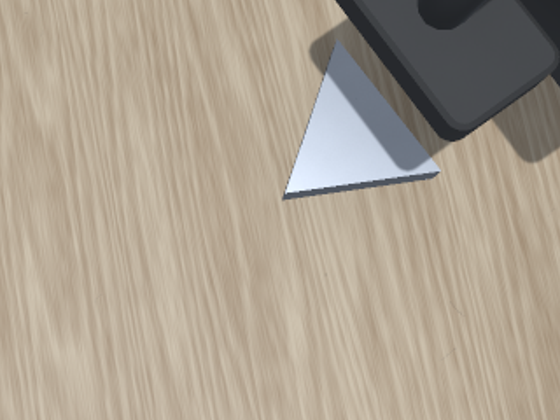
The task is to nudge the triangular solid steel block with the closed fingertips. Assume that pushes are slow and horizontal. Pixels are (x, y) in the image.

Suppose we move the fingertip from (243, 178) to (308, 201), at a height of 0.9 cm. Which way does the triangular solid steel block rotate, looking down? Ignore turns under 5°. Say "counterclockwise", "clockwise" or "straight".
counterclockwise
